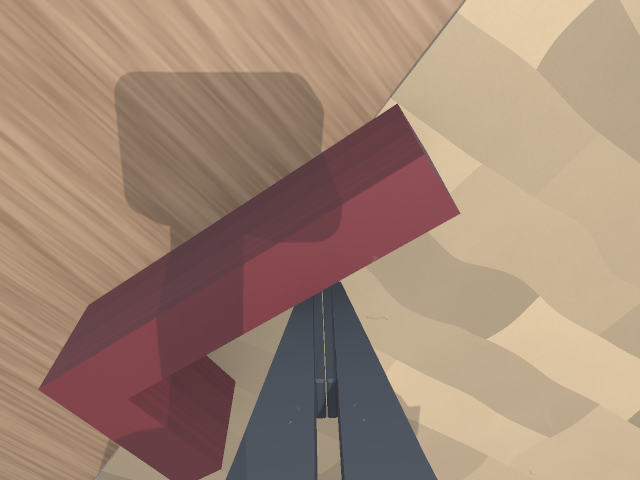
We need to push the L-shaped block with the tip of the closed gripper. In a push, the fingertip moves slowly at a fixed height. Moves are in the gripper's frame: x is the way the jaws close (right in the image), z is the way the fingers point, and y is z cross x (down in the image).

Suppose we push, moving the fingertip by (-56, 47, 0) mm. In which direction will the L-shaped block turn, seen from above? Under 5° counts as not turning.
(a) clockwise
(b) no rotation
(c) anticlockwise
a
